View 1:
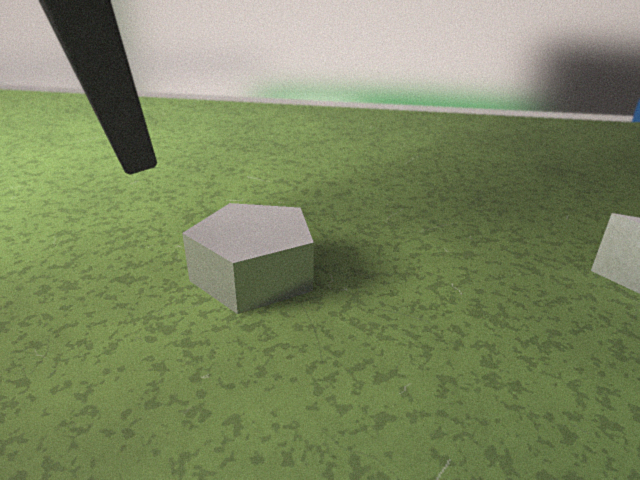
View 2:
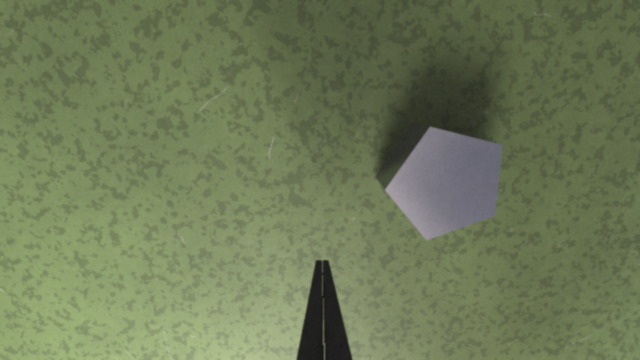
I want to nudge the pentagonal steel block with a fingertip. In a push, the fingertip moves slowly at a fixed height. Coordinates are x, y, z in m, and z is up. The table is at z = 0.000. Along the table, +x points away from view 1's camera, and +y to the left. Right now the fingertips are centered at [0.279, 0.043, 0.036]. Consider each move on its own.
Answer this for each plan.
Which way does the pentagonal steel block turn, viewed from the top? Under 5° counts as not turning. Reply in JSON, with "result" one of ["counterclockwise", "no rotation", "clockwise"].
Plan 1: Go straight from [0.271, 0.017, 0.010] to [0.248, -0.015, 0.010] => {"result": "clockwise"}
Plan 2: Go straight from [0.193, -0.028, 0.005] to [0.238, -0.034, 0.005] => {"result": "counterclockwise"}
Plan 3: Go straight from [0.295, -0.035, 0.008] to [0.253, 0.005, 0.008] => {"result": "counterclockwise"}
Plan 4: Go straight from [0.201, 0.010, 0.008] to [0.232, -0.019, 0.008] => {"result": "counterclockwise"}
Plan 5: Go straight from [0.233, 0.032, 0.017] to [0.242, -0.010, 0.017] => {"result": "no rotation"}
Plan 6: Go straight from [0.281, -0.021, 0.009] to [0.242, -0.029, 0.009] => {"result": "clockwise"}
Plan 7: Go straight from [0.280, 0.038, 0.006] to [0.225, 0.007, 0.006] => {"result": "counterclockwise"}
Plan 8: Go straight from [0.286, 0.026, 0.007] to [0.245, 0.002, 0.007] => {"result": "counterclockwise"}
